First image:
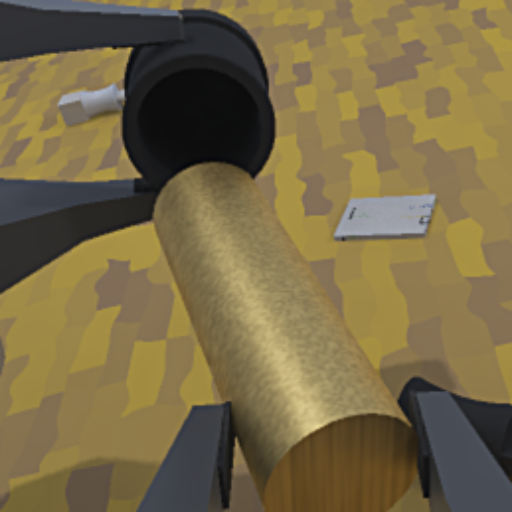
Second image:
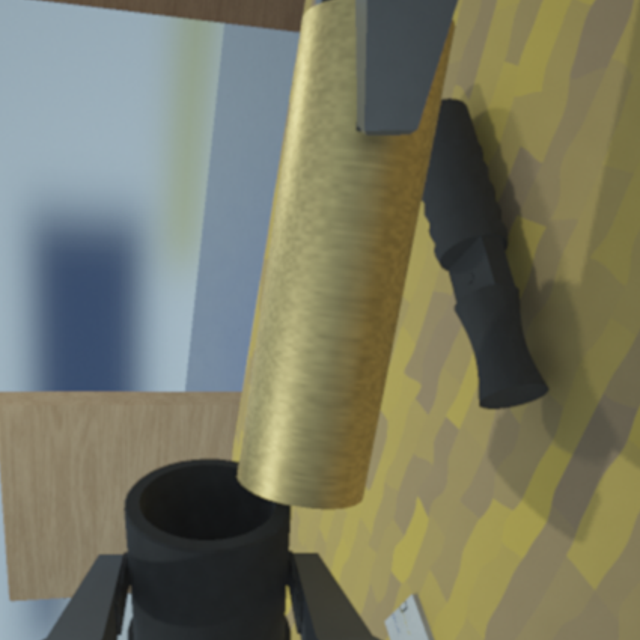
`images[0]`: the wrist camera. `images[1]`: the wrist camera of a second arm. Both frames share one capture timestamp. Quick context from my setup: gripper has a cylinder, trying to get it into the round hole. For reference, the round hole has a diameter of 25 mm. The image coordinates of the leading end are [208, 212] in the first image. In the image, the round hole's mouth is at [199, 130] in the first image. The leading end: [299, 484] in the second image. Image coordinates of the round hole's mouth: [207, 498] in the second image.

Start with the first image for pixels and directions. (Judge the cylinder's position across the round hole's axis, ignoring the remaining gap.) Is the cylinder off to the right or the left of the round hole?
It's off to the right.

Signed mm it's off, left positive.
-0.8 mm

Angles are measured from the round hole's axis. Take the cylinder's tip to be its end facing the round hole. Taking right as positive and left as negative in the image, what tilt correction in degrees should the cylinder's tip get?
12°

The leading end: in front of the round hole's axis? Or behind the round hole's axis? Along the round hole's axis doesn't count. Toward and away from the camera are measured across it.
behind

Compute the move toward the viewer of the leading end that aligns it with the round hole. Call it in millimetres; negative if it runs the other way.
16.7

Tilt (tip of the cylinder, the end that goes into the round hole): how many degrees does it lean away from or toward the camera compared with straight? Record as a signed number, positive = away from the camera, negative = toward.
-7°

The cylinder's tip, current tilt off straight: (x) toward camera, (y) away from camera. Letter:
x

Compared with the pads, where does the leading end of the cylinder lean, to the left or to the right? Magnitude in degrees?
left, 18 degrees
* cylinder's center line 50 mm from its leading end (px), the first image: [286, 364]
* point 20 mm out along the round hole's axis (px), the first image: [201, 163]
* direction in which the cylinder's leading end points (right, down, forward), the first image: [-0.35, -0.50, 0.80]
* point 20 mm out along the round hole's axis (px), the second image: [206, 399]
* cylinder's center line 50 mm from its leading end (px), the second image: [348, 195]
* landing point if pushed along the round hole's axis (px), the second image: [298, 497]
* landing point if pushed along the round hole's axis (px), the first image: [208, 207]
